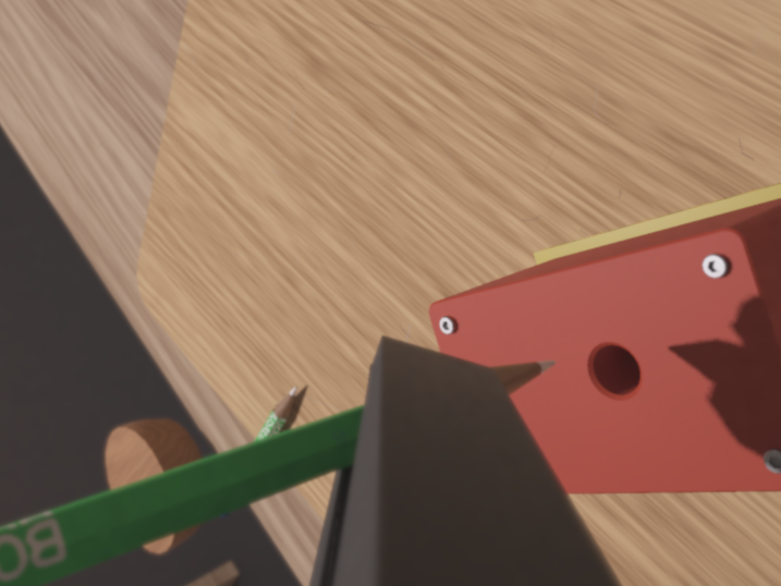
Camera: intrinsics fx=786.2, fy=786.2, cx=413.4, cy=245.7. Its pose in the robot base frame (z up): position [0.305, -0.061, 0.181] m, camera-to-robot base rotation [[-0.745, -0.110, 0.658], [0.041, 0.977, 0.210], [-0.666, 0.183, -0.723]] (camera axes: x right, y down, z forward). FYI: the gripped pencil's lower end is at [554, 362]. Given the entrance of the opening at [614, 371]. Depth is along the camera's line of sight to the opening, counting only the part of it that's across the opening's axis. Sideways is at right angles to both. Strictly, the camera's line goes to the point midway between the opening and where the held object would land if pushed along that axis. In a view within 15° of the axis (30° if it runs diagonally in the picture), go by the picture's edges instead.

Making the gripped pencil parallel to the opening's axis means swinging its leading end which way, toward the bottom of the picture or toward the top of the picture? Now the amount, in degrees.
6° up
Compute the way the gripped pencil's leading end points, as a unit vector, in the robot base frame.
[-0.17, 0.00, -0.98]
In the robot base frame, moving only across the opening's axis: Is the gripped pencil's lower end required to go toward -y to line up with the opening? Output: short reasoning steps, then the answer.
Move toward the bottom of the picture ≈ 6.4 mm, along [-0.61, 0.79, 0.00]
Move further from the camera ≈ 3.6 mm, along [0.79, 0.61, 0.00]
y: 6.4 × 0.79 + 3.6 × 0.61 = 7.3 mm
Answer: no
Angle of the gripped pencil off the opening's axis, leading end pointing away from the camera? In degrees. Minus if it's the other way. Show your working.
If it were straight, the gripped pencil would be seen about 37° from end-on
It's seen about 46° from end-on
Its back end leans 46 - 37 = 9° further from the camera, so its leading end points nearer to the camera
Answer: -9
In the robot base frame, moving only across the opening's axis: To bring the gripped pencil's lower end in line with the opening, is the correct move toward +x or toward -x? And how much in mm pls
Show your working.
Move toward the bottom of the picture ≈ 6.4 mm, along [-0.61, 0.79, 0.00]
Move further from the camera ≈ 3.6 mm, along [0.79, 0.61, 0.00]
x: 6.4 × -0.61 + 3.6 × 0.79 = -1.1 mm
Answer: 1.1 mm -x
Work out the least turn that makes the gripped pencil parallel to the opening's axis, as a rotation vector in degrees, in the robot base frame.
[0, -10, 0]
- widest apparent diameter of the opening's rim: 54 px
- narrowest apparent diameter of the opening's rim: 43 px
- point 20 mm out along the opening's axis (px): [556, 407]
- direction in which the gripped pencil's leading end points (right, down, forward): [0.79, -0.16, 0.60]
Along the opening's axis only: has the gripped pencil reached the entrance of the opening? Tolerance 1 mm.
no
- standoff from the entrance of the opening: 18.9 mm
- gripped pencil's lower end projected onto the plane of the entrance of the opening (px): [609, 332]
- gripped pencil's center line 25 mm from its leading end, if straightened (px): [459, 413]
